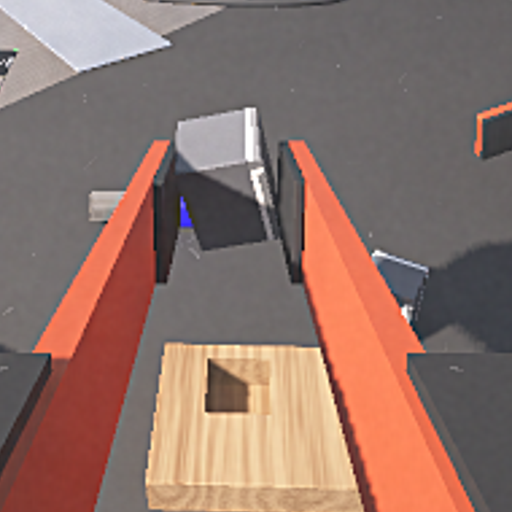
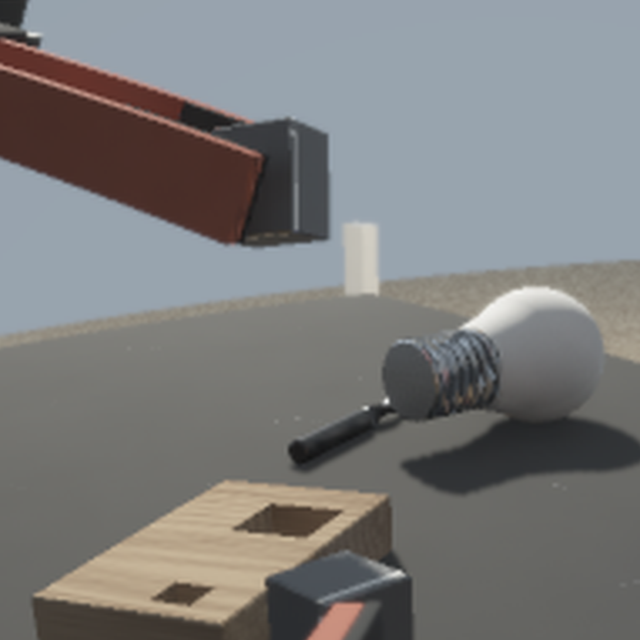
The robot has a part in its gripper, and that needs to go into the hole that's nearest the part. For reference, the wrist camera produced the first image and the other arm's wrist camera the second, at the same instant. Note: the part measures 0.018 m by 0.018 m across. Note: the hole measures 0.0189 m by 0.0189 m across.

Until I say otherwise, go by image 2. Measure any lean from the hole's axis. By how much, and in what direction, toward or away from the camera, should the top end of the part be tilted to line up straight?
14° toward the camera
